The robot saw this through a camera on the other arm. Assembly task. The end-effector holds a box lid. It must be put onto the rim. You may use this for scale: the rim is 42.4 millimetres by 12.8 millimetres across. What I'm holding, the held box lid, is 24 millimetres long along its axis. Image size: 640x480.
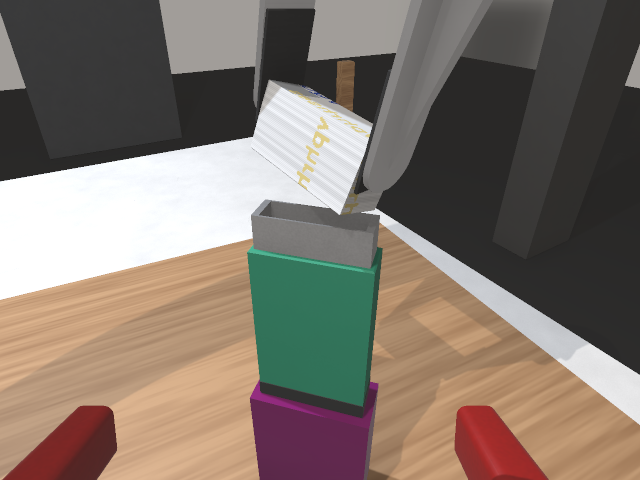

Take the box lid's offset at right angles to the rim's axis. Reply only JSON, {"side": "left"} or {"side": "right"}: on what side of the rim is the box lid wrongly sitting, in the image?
{"side": "left"}
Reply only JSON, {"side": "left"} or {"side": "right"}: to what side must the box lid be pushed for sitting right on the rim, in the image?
{"side": "right"}
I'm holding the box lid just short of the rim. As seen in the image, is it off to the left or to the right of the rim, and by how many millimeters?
To the left, 2.0 mm
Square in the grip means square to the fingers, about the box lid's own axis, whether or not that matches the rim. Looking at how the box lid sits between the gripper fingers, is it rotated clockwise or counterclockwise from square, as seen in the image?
Clockwise
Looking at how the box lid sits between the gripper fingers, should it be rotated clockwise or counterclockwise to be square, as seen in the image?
Counterclockwise
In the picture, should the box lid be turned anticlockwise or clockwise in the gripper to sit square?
anticlockwise
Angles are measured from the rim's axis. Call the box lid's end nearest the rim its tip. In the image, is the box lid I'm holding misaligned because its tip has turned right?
No
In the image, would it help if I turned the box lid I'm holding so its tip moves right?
Yes
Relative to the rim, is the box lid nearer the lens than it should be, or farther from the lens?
Farther
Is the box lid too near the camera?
No
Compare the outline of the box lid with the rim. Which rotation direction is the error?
Clockwise
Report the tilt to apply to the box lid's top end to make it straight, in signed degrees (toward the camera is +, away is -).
+2°
